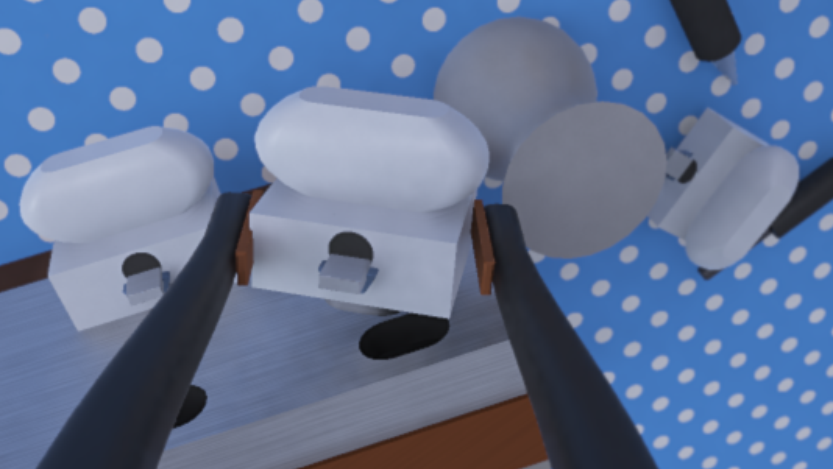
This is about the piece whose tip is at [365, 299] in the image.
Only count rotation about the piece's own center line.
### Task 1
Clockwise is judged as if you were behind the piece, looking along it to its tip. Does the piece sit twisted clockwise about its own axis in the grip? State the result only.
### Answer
Yes

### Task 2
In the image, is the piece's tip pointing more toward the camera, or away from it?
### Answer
Away

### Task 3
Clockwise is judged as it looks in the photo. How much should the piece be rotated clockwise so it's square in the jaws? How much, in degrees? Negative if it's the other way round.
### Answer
-13

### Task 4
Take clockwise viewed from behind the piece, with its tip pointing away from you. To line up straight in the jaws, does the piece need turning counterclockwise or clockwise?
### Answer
Counterclockwise

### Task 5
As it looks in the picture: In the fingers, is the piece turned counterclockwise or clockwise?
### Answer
Clockwise
